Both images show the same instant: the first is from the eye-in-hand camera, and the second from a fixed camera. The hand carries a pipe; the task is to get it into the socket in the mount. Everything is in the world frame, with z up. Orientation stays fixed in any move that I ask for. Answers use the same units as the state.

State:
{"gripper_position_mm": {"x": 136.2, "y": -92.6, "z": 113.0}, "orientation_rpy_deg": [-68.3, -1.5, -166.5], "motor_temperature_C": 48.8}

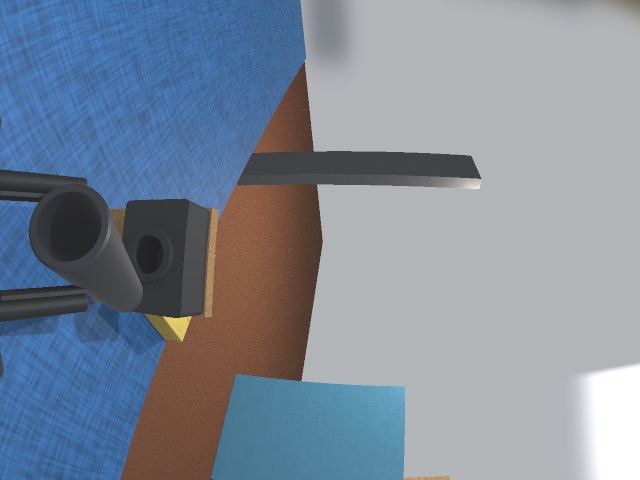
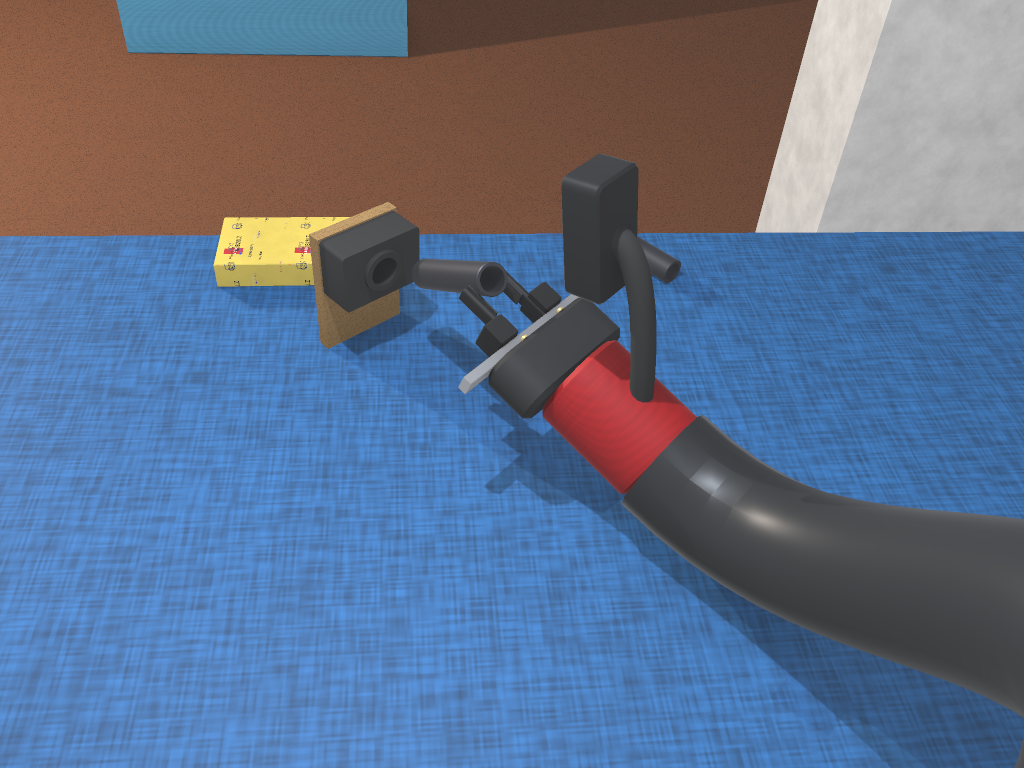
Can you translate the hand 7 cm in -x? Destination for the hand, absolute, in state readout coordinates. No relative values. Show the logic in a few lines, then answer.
Now at {"x": 136.2, "y": -92.6, "z": 113.0}
Move by {"x": -70.0, "y": 0.0, "z": 0.0}
x: 136.2 - 70.0 = 66.2
y: -92.6 + 0.0 = -92.6
z: 113.0 + 0.0 = 113.0
Final answer: {"x": 66.2, "y": -92.6, "z": 113.0}
